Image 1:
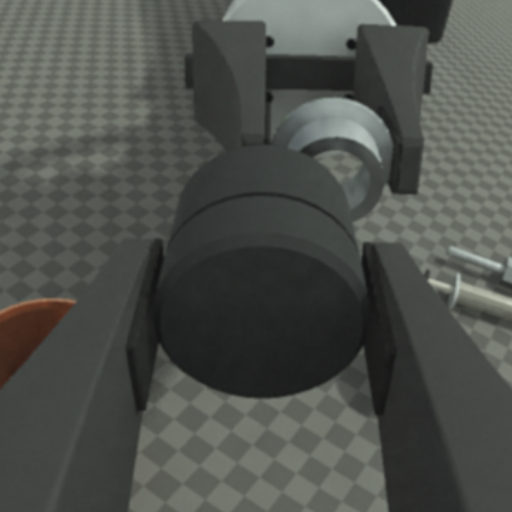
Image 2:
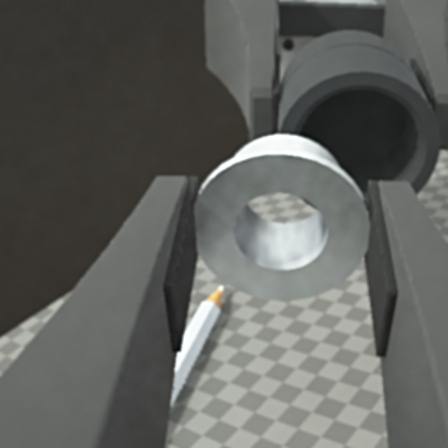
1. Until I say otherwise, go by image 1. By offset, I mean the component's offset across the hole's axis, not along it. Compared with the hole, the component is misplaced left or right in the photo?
Right
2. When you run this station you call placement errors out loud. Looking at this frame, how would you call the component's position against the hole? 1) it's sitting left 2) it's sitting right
2
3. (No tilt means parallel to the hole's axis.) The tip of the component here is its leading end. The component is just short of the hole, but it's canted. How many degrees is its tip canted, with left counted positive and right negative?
+2°
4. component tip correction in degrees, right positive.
2
